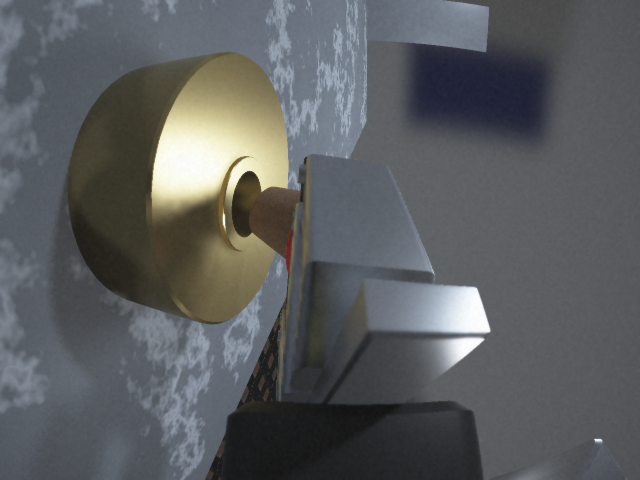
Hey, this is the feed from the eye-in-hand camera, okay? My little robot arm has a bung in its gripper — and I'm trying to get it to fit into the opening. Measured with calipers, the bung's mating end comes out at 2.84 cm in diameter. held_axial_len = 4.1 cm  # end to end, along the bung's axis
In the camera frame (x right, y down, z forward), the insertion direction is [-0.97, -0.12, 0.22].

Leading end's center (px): [268, 212]
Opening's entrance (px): [248, 204]
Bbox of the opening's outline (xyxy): [231, 170, 261, 237]
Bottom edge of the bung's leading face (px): [261, 236]
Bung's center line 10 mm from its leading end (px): [286, 219]
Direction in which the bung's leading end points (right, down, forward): [-0.81, -0.36, 0.46]
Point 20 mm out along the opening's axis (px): [291, 208]
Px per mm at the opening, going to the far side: 1.0
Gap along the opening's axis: 11 mm
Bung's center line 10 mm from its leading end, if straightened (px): [290, 214]
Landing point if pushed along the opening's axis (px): [244, 209]
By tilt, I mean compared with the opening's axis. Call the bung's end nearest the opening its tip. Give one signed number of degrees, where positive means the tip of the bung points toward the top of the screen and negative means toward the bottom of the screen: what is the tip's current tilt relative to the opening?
14
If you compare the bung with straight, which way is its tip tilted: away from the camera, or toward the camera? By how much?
Away from the camera, 17 degrees
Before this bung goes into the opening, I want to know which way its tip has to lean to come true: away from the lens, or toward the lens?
Toward the lens
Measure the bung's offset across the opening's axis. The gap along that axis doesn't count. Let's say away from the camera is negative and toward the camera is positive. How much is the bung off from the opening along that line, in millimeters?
+3 mm
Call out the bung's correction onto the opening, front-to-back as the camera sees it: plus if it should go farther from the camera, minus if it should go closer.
+3 mm
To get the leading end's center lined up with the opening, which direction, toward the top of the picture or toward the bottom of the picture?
Up
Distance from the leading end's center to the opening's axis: 4 mm
